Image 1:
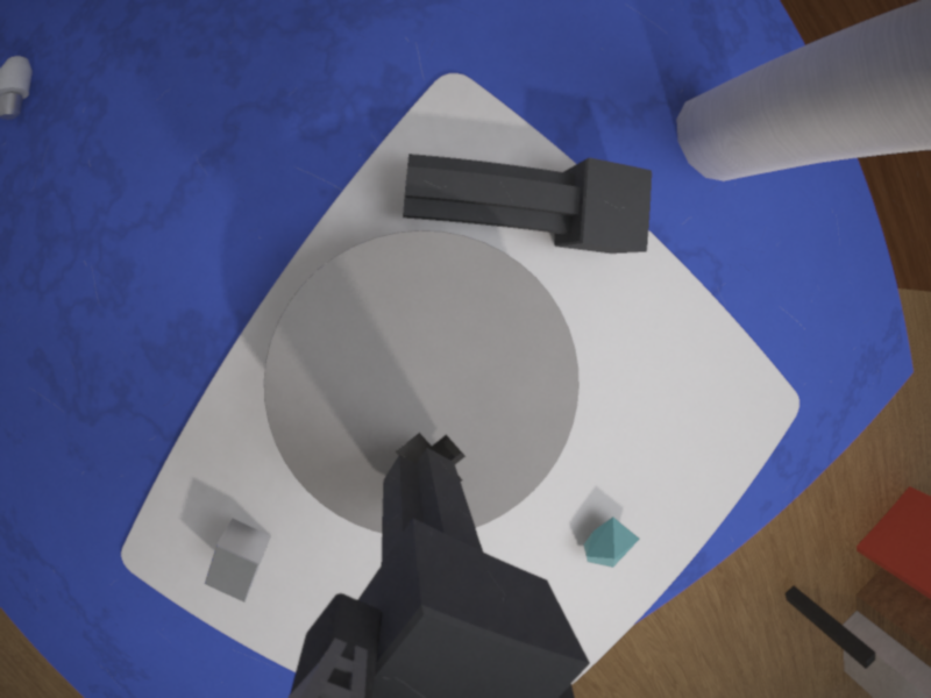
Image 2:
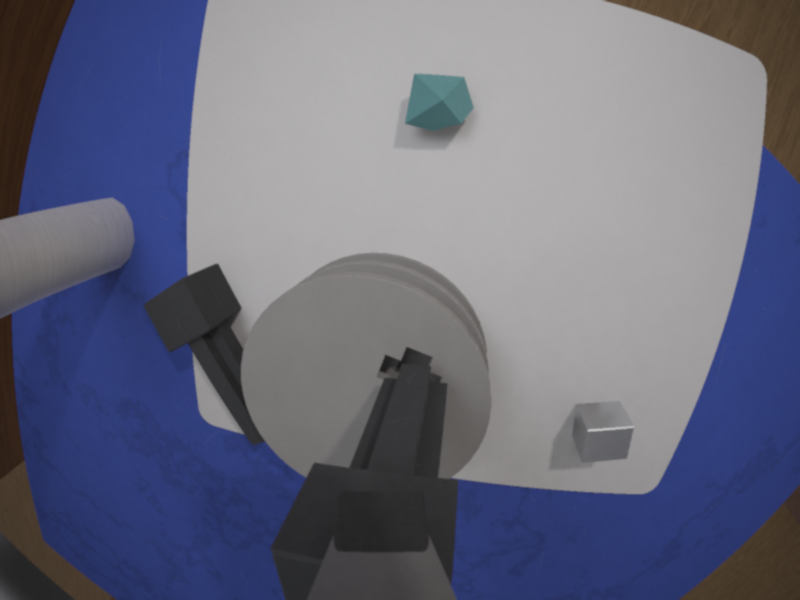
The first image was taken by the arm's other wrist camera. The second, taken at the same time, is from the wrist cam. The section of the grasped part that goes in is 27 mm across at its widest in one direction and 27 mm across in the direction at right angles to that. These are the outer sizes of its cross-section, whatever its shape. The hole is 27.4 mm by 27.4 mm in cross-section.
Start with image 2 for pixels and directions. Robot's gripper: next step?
Turn the grasped part 19° clockwise, as seen from its rear end. Move the grasped part 4 mm to the left and 1 mm nearer to the camera. Then guide it straight in.
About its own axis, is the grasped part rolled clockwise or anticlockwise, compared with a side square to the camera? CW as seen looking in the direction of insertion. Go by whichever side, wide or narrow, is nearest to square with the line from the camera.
anticlockwise
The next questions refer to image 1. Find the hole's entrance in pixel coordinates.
[429, 466]
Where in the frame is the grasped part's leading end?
[422, 483]
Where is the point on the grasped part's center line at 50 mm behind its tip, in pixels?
[432, 554]
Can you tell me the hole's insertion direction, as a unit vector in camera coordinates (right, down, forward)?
[-0.14, -0.16, 0.98]
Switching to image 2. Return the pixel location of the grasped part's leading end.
[415, 392]
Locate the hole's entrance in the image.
[408, 377]
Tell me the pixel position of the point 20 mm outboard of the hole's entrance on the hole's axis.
[402, 399]
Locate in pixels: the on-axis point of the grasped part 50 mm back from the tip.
[397, 466]
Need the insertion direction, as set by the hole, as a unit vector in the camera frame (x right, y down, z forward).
[0.14, -0.30, 0.94]
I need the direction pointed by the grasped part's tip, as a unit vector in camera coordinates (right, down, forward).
[0.14, -0.30, 0.94]
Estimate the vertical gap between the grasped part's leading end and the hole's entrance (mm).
11 mm
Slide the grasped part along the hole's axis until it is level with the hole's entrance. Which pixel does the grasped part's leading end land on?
[417, 381]
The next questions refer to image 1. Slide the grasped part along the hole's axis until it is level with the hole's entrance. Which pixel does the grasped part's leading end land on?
[420, 472]
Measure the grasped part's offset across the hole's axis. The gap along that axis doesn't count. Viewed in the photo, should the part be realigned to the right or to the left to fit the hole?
Right
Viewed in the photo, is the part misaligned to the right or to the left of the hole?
Left
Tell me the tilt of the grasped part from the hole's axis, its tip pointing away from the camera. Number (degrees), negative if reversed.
0
